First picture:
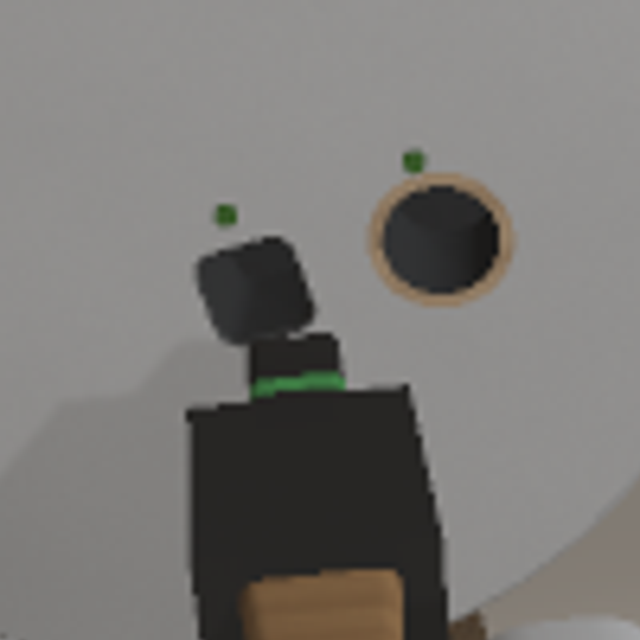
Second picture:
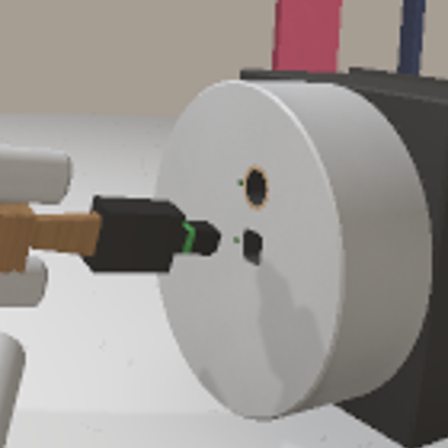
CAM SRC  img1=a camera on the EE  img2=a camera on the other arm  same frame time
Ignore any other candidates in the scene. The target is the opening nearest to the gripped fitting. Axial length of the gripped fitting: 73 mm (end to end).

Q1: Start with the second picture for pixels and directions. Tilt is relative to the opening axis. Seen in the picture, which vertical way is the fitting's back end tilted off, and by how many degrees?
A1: Up, 6°

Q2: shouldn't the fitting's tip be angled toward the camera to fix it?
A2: yes

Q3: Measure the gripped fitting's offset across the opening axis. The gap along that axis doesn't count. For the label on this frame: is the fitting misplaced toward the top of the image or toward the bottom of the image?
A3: Top

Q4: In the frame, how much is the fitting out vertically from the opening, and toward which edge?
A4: 3 mm, toward the top edge

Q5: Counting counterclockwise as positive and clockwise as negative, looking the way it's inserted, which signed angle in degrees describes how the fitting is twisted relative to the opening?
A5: -14°

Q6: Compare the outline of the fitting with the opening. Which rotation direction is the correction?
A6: Counterclockwise

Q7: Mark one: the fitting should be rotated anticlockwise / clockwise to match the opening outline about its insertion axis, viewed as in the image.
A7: anticlockwise

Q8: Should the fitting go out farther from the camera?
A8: Yes

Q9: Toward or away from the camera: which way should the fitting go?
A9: Away from the camera

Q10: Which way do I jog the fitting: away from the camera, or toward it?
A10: away
